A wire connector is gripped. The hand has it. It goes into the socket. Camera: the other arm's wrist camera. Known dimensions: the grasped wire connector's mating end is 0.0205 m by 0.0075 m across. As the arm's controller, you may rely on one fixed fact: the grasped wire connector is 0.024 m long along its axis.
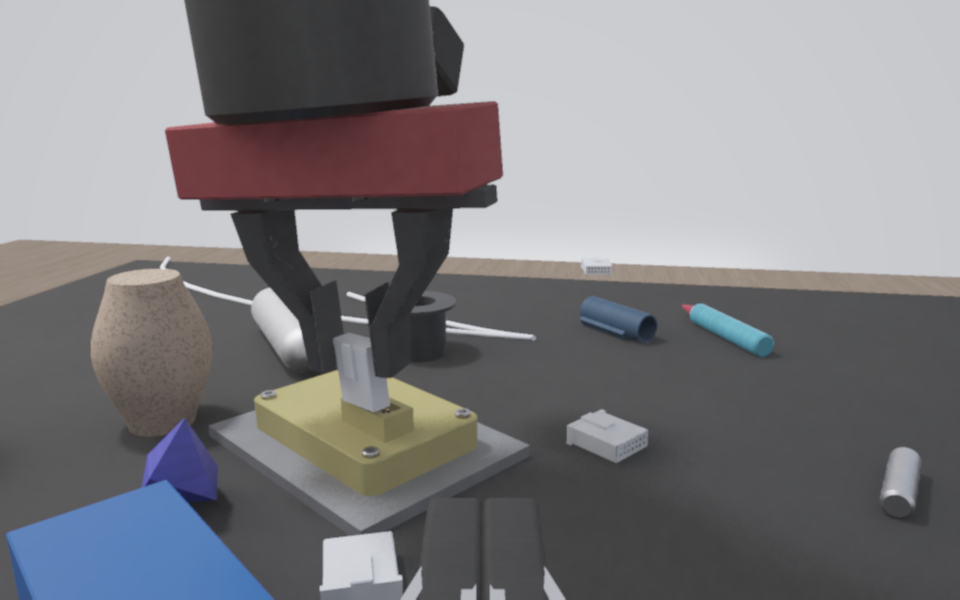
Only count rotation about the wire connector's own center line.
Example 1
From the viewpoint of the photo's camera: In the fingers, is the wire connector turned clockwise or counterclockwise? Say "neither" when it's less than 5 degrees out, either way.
Clockwise

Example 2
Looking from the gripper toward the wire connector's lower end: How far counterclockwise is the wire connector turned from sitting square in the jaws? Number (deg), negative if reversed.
-23

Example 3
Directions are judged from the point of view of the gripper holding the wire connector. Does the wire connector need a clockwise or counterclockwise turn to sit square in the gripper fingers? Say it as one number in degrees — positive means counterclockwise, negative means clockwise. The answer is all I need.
23

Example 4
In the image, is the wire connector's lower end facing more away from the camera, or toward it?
Away

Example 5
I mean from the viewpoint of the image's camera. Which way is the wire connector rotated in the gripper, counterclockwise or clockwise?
Clockwise
